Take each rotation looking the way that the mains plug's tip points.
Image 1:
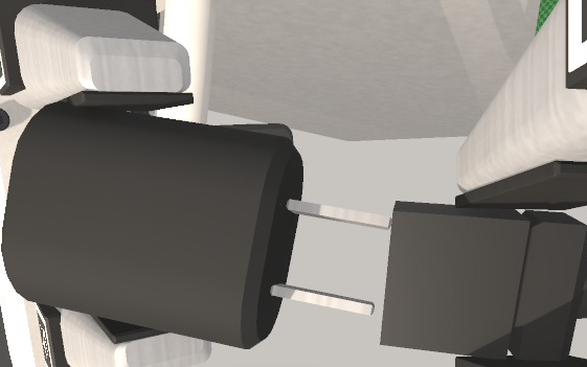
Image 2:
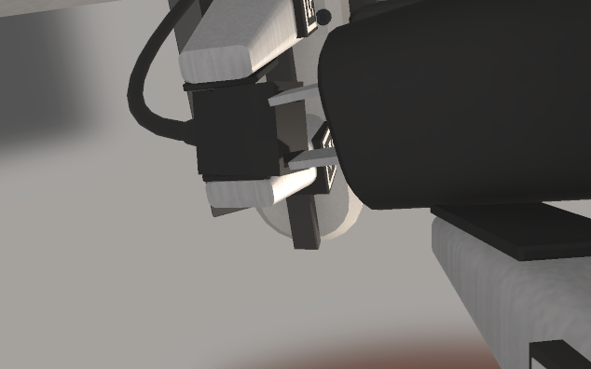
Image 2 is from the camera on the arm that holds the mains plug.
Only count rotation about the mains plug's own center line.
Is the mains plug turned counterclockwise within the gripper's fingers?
yes
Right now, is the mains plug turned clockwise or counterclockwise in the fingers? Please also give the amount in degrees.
14° counterclockwise
